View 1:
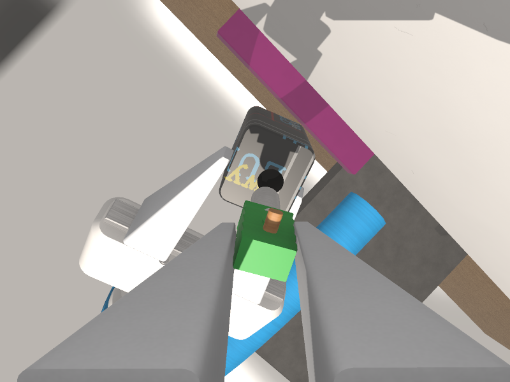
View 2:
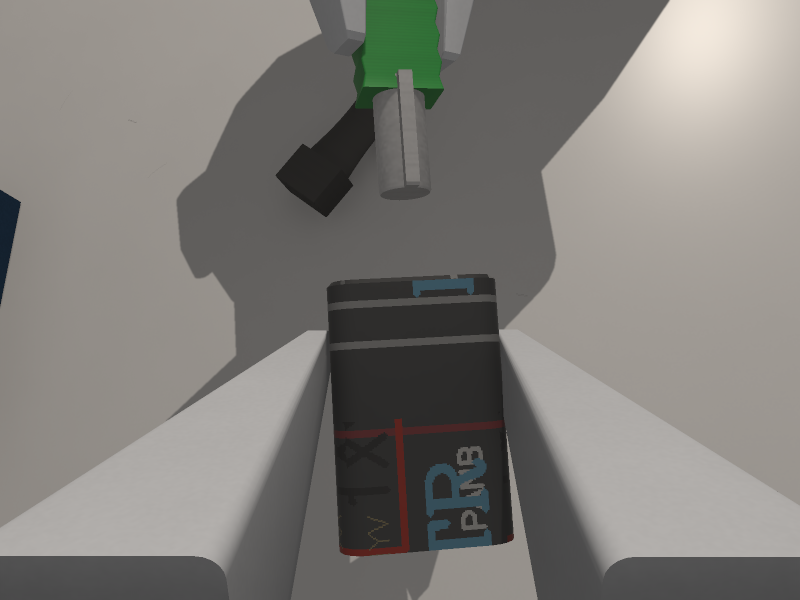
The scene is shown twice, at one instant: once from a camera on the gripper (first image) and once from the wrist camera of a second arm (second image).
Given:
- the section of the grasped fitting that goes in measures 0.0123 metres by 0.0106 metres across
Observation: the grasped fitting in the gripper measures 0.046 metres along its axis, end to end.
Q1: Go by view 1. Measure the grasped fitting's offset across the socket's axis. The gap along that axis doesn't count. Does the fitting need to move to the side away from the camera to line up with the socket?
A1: No
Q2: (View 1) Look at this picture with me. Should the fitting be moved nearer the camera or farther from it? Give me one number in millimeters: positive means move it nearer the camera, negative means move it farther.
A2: +1 mm
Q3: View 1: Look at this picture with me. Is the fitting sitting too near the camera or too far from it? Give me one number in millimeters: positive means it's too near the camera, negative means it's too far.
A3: -1 mm
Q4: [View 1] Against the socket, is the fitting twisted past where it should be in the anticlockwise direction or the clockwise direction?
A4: anticlockwise
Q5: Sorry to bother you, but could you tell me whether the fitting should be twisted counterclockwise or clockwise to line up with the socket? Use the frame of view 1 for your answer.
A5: Clockwise
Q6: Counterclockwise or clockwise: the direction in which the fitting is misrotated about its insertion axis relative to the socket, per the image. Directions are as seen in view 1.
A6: counterclockwise
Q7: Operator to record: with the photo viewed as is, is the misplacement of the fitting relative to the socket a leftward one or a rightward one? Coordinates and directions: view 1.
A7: Leftward
